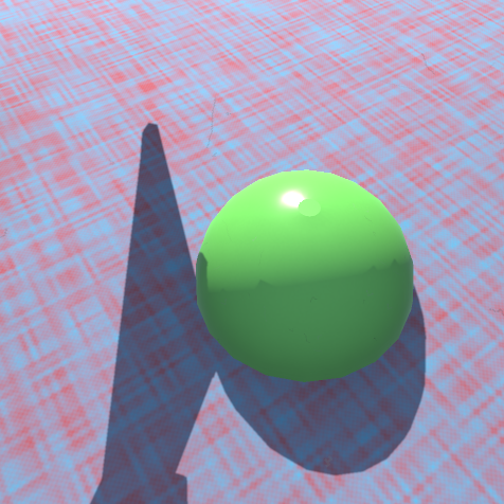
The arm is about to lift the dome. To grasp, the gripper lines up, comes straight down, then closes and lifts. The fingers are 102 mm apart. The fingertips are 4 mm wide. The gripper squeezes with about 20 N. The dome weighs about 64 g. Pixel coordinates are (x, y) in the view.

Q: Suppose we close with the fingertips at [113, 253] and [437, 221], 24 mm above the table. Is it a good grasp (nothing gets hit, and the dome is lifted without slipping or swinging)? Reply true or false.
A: false
